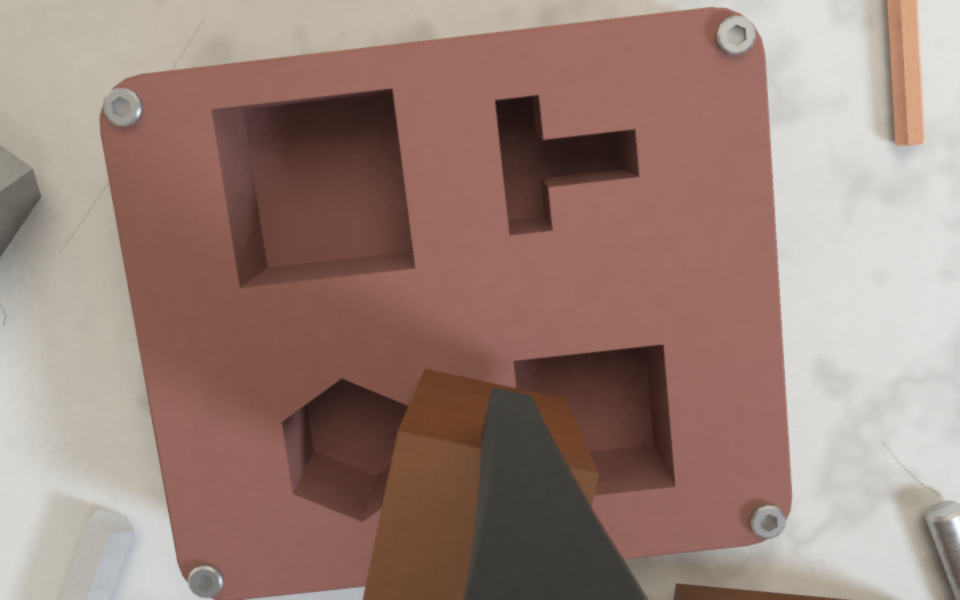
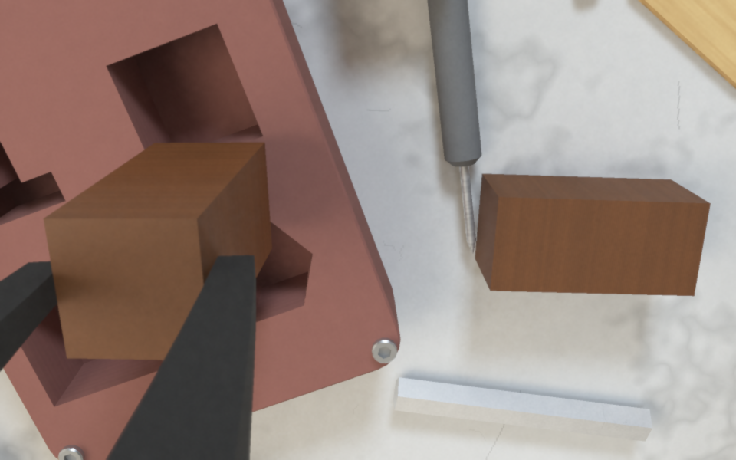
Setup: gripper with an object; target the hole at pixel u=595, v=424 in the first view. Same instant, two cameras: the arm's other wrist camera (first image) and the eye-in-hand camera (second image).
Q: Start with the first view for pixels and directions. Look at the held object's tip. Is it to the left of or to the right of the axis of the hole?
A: left
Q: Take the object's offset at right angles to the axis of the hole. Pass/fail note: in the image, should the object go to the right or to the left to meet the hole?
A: To the right
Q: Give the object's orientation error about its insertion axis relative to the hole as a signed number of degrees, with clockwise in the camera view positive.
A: 19°
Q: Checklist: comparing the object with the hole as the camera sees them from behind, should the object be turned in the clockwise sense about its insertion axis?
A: No
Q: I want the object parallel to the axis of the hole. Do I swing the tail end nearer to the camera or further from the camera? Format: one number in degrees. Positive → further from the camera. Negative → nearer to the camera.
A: +6
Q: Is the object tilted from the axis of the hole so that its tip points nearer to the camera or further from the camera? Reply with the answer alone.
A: further
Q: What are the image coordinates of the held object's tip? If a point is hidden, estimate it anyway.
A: (480, 453)
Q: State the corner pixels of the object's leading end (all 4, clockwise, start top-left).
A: (424, 368), (565, 398), (534, 536), (395, 507)
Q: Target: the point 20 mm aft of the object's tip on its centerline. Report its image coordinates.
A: (479, 480)
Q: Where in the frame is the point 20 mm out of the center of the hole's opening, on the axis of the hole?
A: (608, 459)
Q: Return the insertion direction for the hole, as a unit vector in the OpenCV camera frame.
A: [0.00, -0.18, 0.98]
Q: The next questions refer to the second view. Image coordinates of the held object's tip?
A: (214, 196)
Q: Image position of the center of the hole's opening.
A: (185, 101)
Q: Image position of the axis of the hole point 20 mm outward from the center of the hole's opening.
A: (168, 115)
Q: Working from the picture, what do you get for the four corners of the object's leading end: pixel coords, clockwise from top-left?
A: (154, 142), (264, 142), (272, 248), (166, 247)
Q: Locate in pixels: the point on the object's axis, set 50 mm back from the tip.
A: (140, 278)
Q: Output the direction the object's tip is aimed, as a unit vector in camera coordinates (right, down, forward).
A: [0.08, -0.33, 0.94]
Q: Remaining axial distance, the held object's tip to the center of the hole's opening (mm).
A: 10 mm
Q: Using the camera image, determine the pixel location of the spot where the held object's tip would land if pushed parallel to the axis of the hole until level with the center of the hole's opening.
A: (220, 185)
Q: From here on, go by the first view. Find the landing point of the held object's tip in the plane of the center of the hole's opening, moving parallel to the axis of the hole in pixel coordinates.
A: (480, 435)
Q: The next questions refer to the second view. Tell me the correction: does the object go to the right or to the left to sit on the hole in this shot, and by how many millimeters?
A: To the left, 7 millimeters
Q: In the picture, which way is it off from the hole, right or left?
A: right
